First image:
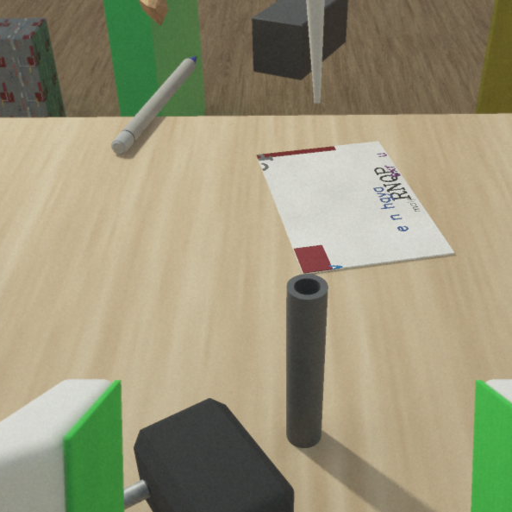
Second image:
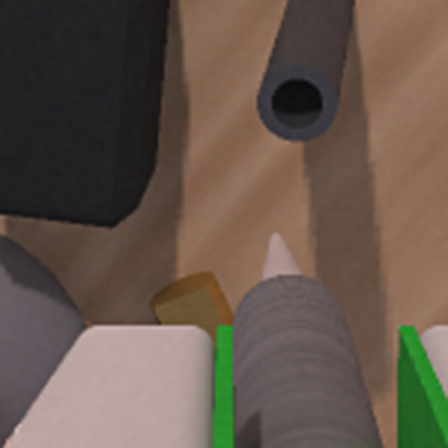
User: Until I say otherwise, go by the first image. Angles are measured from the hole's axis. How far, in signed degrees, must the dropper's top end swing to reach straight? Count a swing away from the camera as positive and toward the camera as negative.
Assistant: -12°
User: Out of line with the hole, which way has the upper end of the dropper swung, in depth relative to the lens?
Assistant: Away from the lens
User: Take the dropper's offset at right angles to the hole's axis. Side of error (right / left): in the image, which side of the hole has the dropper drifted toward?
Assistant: Right
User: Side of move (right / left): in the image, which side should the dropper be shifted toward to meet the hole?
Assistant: Left
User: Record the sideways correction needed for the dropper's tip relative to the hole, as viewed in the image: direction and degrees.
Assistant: Left, 3°
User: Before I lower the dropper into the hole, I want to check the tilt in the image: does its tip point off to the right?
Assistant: Yes
